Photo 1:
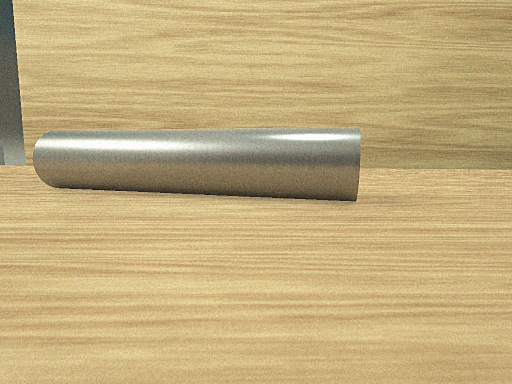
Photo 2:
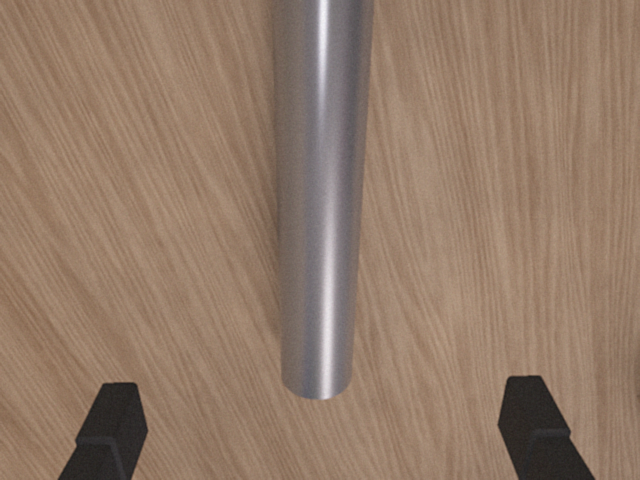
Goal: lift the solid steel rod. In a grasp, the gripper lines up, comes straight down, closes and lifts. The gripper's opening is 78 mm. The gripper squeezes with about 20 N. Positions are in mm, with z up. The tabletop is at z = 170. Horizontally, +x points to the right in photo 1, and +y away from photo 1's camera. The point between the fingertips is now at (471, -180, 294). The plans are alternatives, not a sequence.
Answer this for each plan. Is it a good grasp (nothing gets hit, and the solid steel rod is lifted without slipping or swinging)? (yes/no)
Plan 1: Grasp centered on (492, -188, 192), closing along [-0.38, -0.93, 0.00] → no
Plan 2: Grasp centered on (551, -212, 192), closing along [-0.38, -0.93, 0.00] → no
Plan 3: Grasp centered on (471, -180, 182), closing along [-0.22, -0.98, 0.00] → yes
